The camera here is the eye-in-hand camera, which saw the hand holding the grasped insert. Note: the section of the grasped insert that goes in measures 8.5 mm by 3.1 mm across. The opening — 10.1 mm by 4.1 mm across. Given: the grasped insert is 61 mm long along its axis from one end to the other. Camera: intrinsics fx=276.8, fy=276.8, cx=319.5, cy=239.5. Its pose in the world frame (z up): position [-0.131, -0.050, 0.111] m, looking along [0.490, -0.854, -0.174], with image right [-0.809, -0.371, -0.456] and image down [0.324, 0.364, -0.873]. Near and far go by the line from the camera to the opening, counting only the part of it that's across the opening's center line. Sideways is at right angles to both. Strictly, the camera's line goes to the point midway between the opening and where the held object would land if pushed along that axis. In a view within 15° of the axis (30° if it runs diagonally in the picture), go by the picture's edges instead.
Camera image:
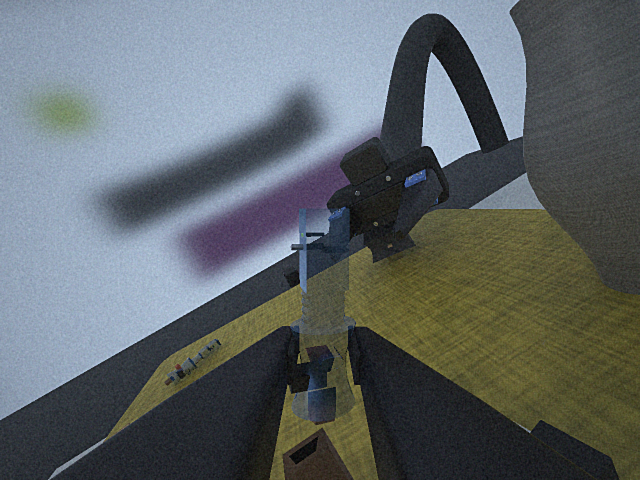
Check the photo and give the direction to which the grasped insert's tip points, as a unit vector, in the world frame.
[0.37, 0.27, -0.89]

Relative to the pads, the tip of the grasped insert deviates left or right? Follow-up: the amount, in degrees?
0 deg

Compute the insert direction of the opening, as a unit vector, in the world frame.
[0.00, 0.00, -1.00]

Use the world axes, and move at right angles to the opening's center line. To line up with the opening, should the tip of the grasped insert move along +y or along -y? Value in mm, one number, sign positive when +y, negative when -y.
6

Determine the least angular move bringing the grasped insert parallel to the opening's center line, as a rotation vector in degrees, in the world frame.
[-16, 22, 0]

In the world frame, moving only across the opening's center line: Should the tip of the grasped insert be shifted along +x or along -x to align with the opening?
+x

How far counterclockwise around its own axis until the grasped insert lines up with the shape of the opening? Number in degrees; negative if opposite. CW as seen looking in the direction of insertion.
-3

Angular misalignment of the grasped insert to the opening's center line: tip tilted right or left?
left
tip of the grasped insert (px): (323, 419)
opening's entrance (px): (304, 451)
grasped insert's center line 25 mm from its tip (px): (323, 337)
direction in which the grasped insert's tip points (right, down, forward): [0.00, 0.99, 0.11]
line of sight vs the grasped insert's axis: 51 deg
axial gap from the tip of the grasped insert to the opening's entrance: 5 mm
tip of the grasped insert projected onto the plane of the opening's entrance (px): (331, 432)
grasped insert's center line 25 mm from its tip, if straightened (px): (282, 350)
